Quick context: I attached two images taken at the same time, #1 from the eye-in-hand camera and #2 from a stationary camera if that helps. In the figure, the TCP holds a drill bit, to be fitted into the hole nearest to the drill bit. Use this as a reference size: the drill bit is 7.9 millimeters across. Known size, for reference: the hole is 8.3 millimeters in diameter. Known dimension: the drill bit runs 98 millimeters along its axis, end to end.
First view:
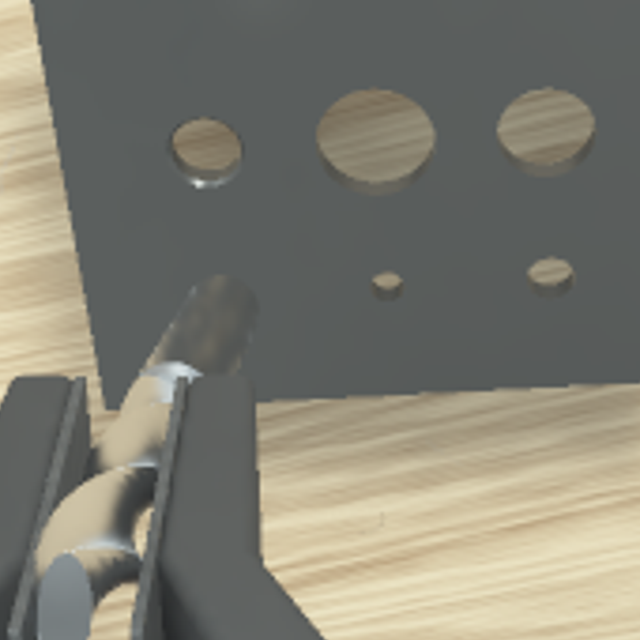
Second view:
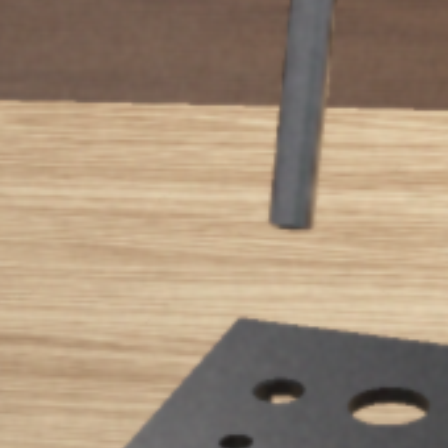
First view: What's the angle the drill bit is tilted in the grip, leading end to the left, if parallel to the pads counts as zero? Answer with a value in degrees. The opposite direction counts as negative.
-1
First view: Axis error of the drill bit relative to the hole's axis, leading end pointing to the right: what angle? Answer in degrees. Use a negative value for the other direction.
5
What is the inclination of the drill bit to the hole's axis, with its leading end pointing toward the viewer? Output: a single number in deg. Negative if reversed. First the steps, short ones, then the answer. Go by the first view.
Leading end at (223, 310)
50 mm back along its center line: (162, 425)
If it were straight, that would be at (184, 617)
The difference has a component of 161.2 px toward the viewer
At about 8.92 px/mm, that's 161.2 / 8.92 = 18.1 mm
Its back end leans asin(18.1 / 50) = 21° that way, so its leading end points away from the viewer
Answer: -21
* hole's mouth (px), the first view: (205, 152)
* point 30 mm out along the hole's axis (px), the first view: (184, 288)
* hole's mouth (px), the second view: (278, 390)
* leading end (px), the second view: (290, 229)
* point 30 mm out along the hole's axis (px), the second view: (271, 233)
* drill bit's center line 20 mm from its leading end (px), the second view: (302, 111)
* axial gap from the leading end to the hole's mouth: 32.0 mm
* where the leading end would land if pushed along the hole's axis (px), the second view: (297, 397)
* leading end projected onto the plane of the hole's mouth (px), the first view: (241, 163)
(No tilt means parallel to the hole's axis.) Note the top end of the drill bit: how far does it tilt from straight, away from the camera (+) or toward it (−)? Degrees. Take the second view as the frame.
20°
